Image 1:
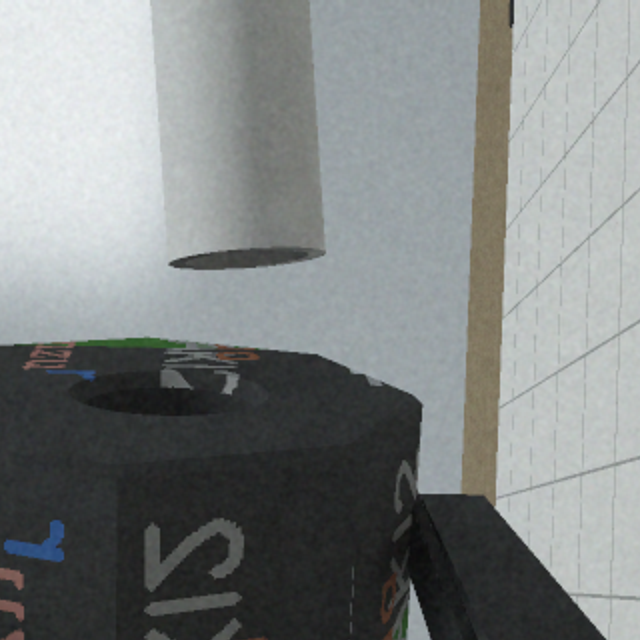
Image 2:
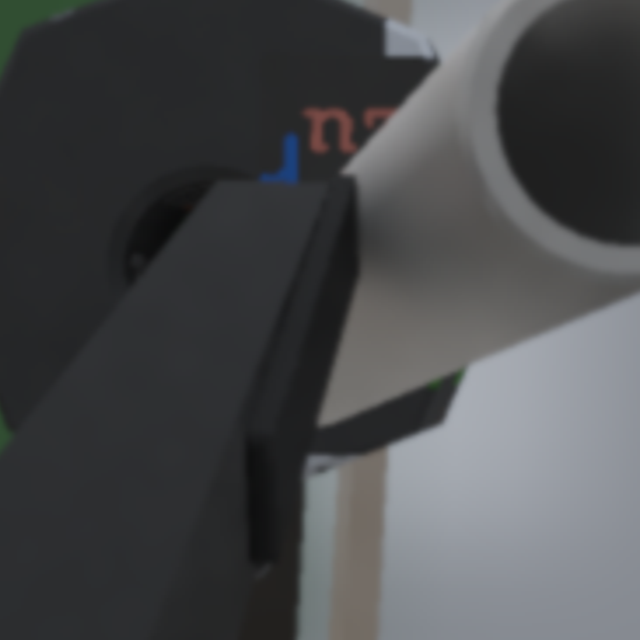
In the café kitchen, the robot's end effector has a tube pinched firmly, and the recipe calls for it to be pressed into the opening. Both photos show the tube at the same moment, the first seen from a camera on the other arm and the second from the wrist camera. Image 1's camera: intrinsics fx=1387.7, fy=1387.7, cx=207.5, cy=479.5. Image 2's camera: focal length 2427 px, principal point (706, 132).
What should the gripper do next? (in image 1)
Swing the tube's rear end 5 degrees to the right and 15 degrees toward the viewer, pivoting on its leading end. Move the tube 7 mm to the left and 11 mm toward the viewer. Then slide it straight in.
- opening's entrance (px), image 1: (168, 391)
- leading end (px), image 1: (246, 259)
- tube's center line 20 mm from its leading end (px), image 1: (233, 60)
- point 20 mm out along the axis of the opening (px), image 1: (171, 179)
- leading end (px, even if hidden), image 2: (305, 340)
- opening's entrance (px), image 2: (205, 263)
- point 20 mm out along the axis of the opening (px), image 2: (167, 255)
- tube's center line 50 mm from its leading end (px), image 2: (394, 278)
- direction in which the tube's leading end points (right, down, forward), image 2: [-0.29, 0.17, 0.94]
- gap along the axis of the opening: 11 mm
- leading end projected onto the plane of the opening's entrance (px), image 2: (320, 341)
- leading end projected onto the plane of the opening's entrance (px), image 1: (243, 369)
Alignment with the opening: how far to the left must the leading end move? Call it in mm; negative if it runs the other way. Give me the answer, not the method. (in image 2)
11
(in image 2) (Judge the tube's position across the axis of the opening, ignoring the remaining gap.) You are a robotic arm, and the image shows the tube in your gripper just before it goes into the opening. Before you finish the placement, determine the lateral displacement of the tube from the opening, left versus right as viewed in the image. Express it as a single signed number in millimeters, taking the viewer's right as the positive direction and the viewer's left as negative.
+11 mm
